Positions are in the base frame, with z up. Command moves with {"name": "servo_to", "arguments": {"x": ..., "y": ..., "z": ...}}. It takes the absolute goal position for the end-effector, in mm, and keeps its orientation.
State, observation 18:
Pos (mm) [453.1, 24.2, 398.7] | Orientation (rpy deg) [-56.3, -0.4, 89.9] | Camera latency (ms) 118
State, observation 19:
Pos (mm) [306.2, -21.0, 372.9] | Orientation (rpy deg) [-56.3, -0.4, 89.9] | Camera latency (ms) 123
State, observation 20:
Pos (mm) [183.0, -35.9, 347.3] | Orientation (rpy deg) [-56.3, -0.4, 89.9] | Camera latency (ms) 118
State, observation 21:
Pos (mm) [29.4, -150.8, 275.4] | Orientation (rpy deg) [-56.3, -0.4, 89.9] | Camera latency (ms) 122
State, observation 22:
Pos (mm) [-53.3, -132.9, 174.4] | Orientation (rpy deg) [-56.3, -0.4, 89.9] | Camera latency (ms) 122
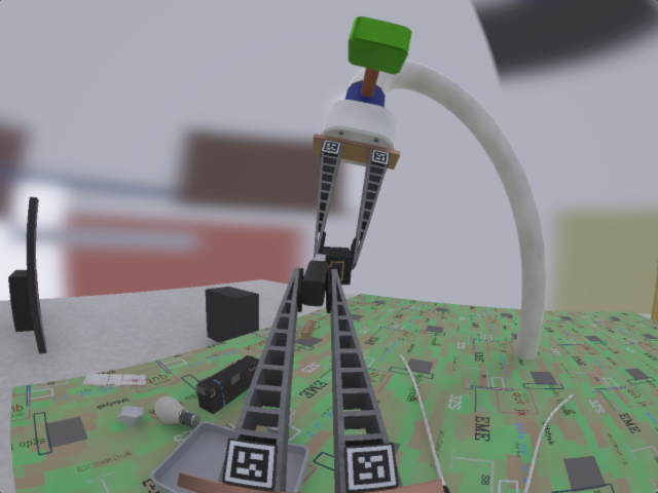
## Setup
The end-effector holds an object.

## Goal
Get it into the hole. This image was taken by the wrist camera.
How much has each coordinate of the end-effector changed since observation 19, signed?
[-359.5, -111.9, -198.5]
